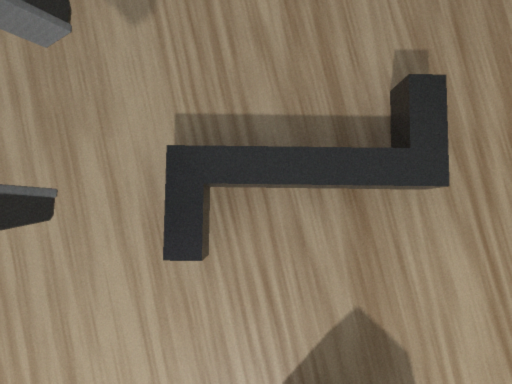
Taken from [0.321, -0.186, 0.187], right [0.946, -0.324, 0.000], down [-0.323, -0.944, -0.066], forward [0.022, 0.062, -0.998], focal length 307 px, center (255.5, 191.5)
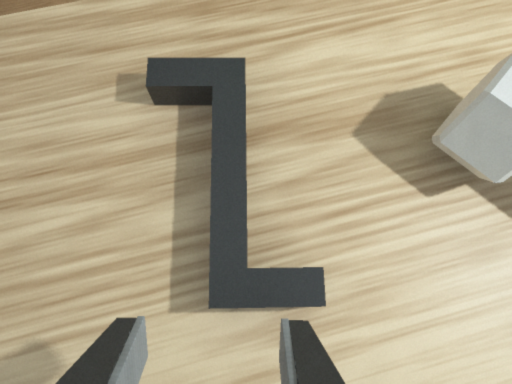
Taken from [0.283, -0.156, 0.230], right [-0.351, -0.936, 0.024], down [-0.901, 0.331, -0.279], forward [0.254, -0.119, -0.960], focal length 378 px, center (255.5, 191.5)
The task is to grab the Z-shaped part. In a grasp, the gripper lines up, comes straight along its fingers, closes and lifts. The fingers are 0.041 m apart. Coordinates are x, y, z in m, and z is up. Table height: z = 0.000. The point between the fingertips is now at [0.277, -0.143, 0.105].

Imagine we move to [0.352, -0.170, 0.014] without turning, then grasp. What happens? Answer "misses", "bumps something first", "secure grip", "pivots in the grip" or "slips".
secure grip

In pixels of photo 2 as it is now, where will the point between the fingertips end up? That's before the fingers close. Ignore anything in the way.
[229, 181]

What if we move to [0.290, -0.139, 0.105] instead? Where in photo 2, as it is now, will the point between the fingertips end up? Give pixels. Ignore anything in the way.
[190, 299]

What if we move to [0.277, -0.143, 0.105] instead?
[215, 336]

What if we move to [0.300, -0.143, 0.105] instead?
[191, 267]

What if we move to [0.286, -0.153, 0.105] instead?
[236, 297]
